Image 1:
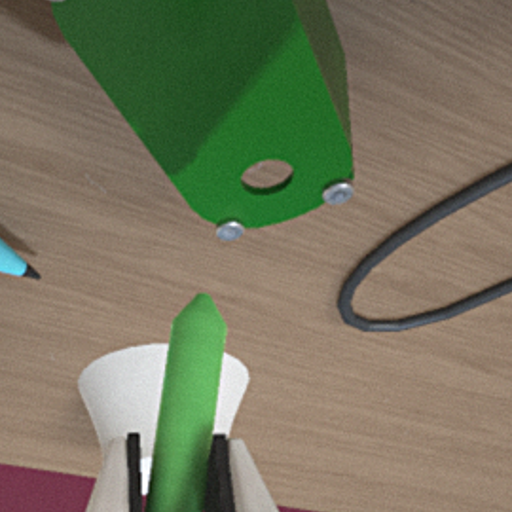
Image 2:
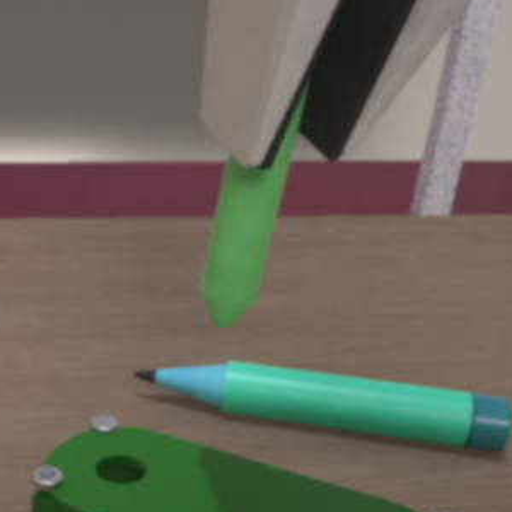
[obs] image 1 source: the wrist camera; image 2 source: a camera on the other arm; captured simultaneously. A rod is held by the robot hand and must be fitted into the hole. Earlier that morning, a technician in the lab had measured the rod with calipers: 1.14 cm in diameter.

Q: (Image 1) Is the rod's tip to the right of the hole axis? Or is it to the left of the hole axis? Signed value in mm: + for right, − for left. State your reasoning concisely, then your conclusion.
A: Tip at (203, 297), hole at (267, 178)
Gap along the axis ≈ 35.5 mm
Pushed straight in, it lands at (199, 149)
Its miss has a component of 66.9 px left
Scale that way ≈ 4.62 px/mm
Offset = 66.9 / 4.62 = 14.5 mm
=> -14.5

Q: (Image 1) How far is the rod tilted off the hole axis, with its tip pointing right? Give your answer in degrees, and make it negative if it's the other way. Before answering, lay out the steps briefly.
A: Tip at (203, 297)
30 mm back along its center line: (184, 432)
If it were straight, that would be at (206, 433)
The difference has a component of 21.9 px left
At about 5.1 px/mm, that's 21.9 / 5.1 = 4.3 mm
Its back end leans asin(4.3 / 30) = 8° that way, so its tip points right
=> 8

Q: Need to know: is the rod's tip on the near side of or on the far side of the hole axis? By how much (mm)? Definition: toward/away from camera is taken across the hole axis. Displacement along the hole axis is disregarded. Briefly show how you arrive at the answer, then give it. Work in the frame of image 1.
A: Image 1: tip at (203, 297), hole at (267, 178)
Image 2: tip at (220, 325), hole at (120, 469)
Let g be the gap along the axis, d the offset away from image 1's camera, and s the offset to the right in image 1
s ≈ -14.5 mm
In image 1 it looks 20.2 mm out along the axis: 0.79 g + 0.62 d + 0.03 s = 20.2
In image 2 it looks 18.7 mm across the axis (right is positive): -0.71 d - 0.71 s = 18.7
Solving: g = 35.4 mm, d = -11.8 mm
=> near side, 11.8 mm
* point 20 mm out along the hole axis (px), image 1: (270, 256)
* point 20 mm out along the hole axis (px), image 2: (125, 391)
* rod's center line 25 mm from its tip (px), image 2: (248, 202)
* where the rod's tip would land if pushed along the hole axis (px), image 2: (204, 469)

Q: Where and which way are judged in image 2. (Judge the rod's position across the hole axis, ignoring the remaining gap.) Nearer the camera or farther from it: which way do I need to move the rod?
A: Nearer the camera.

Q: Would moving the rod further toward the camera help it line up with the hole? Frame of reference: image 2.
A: Yes
